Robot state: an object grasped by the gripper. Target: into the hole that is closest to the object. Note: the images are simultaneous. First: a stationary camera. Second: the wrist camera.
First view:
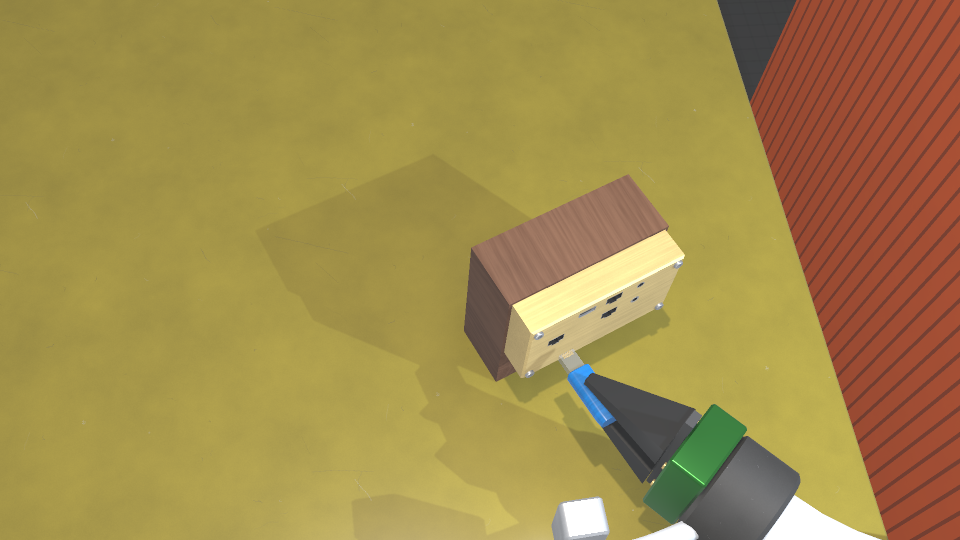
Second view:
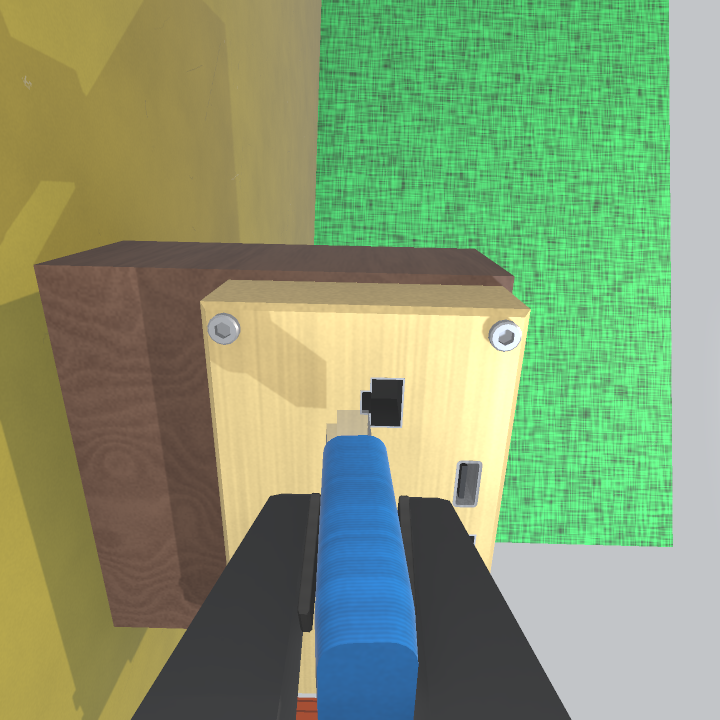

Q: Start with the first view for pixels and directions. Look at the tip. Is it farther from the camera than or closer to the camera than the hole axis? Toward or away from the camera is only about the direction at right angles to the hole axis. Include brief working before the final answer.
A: The first view: tip at (565, 354), hole at (556, 339)
The second view: tip at (352, 433), hole at (386, 403)
Let g be the gap along the axis, d the offset away from the first view's camera, and s the offset to the right in the first view
s ≈ -0.1 mm
In the first view it looks 11.7 mm out along the axis: 0.95 g + 0.31 d = 11.7
In the second view it looks -7.9 mm across the axis (right is positive): -0.97 d + 0.24 s = -7.9
Solving: g = 9.7 mm, d = 8.1 mm
Answer: farther
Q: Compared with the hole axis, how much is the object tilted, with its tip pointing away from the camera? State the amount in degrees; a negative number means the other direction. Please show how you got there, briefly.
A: If it were straight, the object would be seen about 73° from end-on
It's seen about 70° from end-on
Its rear end leans 73 - 70 = 3° closer to the camera, so its tip points farther from the camera
Answer: 3
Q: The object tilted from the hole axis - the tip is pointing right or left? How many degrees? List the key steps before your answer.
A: Tip at (565, 354)
50 mm back along its center line: (606, 412)
If it were straight, that would be at (606, 414)
The difference has a component of 1.5 px right
At about 1.51 px/mm, that's 1.5 / 1.51 = 1.0 mm
Its rear end leans asin(1.0 / 50) = 1° that way, so its tip points left
Answer: 1 degree left
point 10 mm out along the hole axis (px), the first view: (563, 351)
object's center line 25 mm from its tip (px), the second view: (356, 508)
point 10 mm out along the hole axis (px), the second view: (388, 423)
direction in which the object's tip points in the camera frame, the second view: [-0.04, -0.36, 0.93]
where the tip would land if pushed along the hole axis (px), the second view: (353, 412)
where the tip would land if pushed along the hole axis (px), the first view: (557, 343)
